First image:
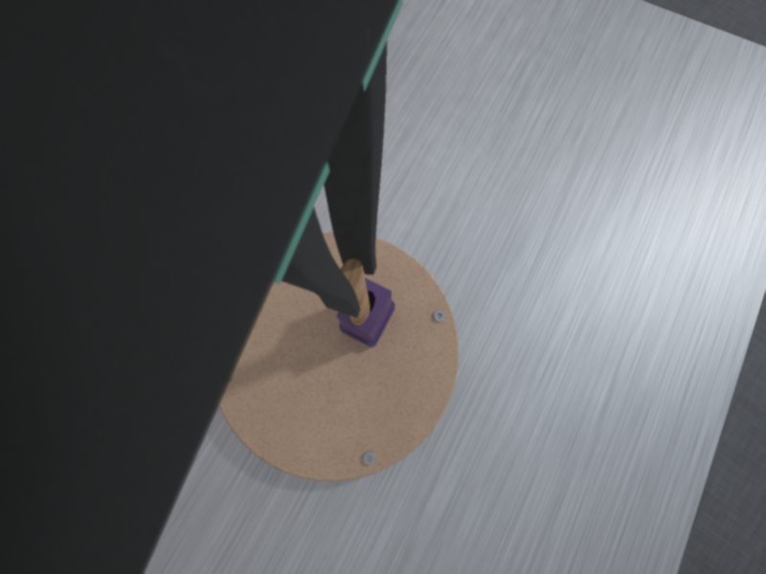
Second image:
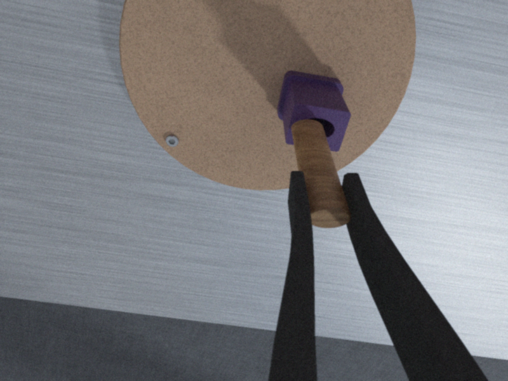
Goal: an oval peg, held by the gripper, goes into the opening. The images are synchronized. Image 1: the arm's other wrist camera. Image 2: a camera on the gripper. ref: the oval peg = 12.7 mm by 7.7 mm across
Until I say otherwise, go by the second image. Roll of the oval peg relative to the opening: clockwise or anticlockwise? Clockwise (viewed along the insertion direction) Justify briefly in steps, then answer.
Across its tip, its midline runs from (292, 127) to (321, 128)
Matched to the opening, that would run from (293, 125) to (320, 130)
So it's rolled about 8° anticlockwise
Final answer: Anticlockwise
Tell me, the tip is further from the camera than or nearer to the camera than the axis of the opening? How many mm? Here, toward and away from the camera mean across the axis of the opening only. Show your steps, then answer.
The second image: tip at (307, 127), opening at (317, 128)
The first image: tip at (360, 312), opening at (364, 304)
Let g be the gap along the axis, d the offset away from the second image's camera, and s the offset to the right in the second image
s ≈ -3.9 mm
In the second image it looks -1.5 mm out along the axis: 0.45 g + 0.89 d + 0.02 s = -1.5
In the first image it looks -2.6 mm across the axis (right is positive): 0.97 d + 0.23 s = -2.6
Solving: g = 0.3 mm, d = -1.8 mm
Final answer: Nearer, 1.8 mm
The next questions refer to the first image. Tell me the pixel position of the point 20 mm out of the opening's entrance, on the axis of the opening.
(361, 293)
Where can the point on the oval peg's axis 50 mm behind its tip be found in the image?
(351, 281)
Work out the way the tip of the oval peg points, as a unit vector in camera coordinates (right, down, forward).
[0.01, 0.27, 0.96]
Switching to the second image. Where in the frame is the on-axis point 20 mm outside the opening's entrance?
(324, 153)
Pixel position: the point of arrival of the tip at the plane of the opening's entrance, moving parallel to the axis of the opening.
(307, 127)
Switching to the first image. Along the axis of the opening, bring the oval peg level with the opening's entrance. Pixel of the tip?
(360, 312)
